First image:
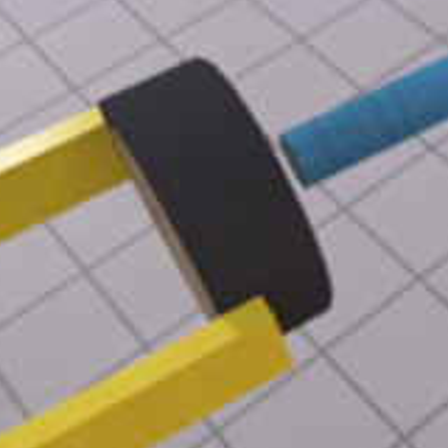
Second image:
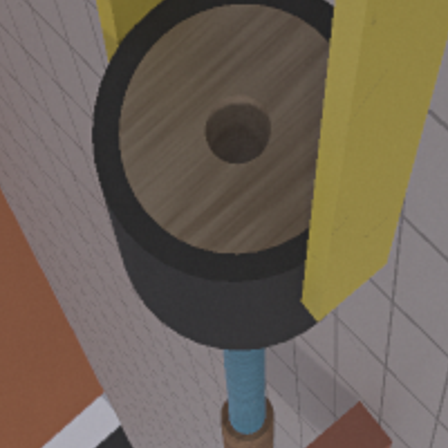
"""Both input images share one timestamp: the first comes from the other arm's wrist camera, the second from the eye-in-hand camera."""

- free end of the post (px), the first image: [292, 161]
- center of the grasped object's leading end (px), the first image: [265, 184]
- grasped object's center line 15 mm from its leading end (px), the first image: [174, 230]
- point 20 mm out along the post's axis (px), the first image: [171, 220]
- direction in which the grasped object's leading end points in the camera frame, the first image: [0.84, -0.46, 0.28]
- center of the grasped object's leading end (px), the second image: [243, 224]
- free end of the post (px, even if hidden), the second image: [239, 257]
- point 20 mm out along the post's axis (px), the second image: [234, 150]
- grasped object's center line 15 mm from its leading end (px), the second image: [238, 137]
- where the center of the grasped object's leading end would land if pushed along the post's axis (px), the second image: [244, 249]
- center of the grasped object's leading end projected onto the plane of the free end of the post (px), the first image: [295, 169]
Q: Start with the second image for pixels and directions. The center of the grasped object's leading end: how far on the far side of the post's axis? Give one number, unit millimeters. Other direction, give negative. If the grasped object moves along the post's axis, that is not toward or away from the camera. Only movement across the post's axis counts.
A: 1.3
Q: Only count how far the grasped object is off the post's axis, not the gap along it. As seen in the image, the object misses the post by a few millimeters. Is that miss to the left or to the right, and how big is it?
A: To the right, 0.9 mm
